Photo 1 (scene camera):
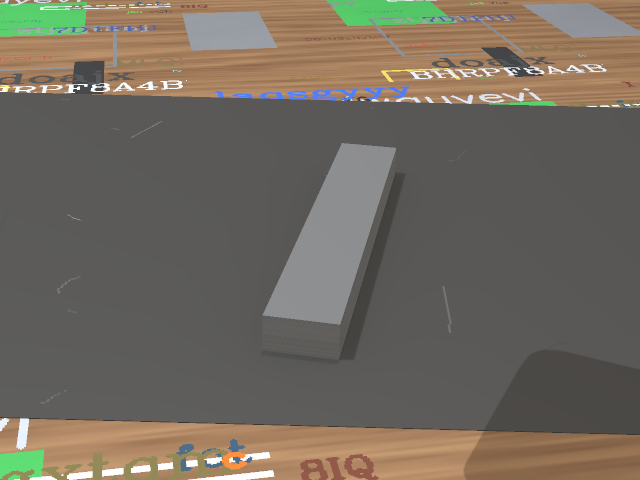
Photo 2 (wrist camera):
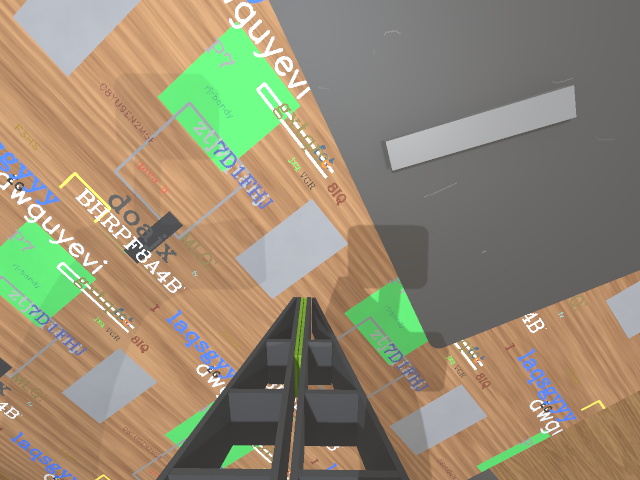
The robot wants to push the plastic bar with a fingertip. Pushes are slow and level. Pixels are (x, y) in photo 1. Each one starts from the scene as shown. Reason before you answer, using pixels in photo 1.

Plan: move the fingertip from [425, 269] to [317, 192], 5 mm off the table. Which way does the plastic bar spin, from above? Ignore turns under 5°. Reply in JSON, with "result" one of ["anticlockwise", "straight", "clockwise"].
Center of mass: [340, 232]
Looking along the push, its line passes 13 mm right of the center of mass.
Pushing on the right turns it counterclockwise.
Answer: {"result": "anticlockwise"}

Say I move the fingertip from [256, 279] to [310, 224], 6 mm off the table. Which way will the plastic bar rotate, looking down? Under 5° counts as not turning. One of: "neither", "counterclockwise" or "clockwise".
Center of mass: [340, 232]
Looking along the push, its line passes 14 mm left of the center of mass.
The fingertip meets that side 78° from head-on, so it slides along it, and the force ends up near the center of mass.
Answer: neither

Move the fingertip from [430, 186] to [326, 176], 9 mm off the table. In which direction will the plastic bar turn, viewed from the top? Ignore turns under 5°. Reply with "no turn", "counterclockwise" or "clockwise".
Center of mass: [340, 232]
Looking along the push, its line passes 46 mm right of the center of mass.
Pushing on the right turns it counterclockwise.
Answer: counterclockwise
